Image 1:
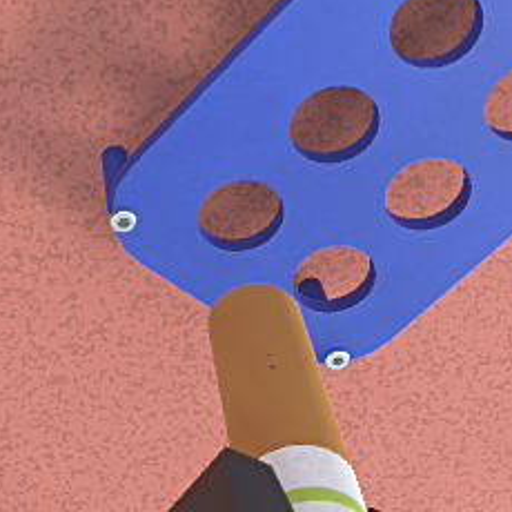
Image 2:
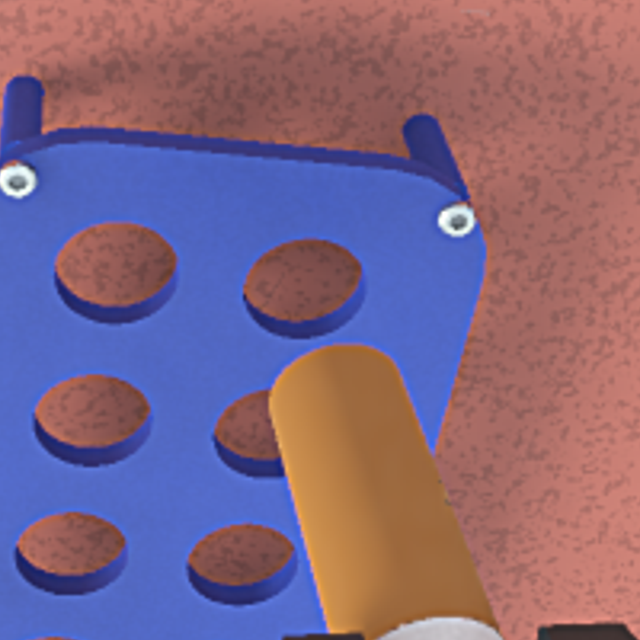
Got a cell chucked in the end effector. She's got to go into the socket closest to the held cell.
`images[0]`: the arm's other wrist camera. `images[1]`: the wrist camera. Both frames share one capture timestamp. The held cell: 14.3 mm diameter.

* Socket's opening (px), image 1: x=240, y=216
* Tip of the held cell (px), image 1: x=254, y=321
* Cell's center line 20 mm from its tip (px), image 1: x=279, y=419
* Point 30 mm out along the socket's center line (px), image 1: x=281, y=347
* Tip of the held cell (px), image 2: x=334, y=392
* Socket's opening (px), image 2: x=305, y=289
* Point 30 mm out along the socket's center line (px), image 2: x=348, y=484
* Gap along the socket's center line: 21.2 mm
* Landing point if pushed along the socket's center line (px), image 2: x=305, y=264
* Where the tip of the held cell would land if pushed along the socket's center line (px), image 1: x=228, y=232

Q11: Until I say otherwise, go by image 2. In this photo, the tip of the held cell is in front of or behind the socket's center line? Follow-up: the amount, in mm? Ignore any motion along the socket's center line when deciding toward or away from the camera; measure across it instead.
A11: 3.7 mm in front

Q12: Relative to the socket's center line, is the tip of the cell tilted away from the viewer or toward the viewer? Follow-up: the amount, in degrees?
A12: 4° toward

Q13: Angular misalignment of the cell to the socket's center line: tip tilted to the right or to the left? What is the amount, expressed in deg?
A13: 4° left

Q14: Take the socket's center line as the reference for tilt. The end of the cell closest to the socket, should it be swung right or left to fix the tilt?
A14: It should be swung right.
